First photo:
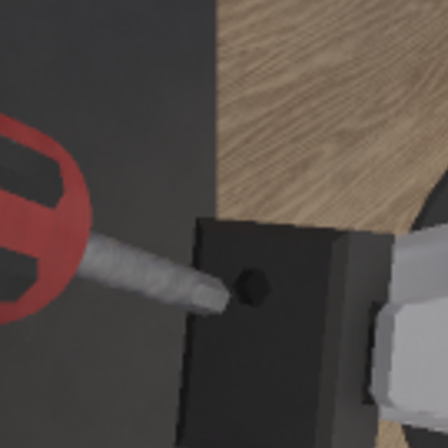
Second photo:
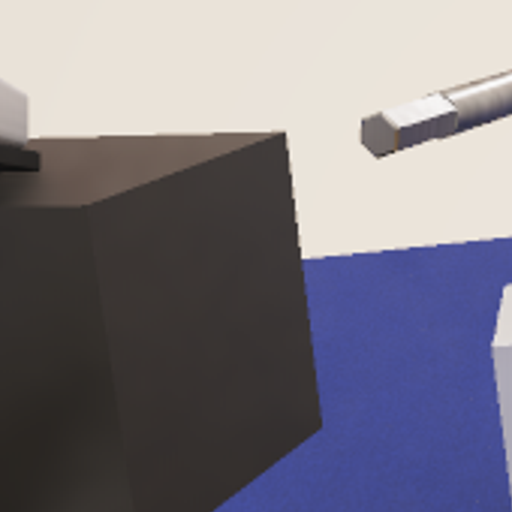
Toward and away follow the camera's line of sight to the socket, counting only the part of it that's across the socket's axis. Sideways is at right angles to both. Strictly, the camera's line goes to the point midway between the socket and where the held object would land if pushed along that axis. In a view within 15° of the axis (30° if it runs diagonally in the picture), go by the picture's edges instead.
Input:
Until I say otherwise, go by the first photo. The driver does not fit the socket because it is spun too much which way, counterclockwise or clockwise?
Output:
counterclockwise

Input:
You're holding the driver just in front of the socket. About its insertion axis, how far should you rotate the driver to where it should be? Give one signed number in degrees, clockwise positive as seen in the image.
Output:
+13°

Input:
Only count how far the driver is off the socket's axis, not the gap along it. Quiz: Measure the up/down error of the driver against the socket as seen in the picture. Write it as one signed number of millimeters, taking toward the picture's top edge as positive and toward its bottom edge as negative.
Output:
-1 mm

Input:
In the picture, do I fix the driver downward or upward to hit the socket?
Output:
Fix it upward in the picture.

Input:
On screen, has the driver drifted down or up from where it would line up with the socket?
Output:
Down

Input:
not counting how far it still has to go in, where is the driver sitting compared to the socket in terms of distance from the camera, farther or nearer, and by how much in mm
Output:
nearer, 5 mm

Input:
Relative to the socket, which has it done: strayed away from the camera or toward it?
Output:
toward

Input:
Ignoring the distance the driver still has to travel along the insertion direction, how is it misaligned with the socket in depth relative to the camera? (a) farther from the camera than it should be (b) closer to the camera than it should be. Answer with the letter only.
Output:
b

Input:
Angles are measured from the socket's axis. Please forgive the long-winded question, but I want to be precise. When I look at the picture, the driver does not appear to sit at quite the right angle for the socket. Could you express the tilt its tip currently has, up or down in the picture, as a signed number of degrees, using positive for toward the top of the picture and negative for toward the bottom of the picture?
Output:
-7°
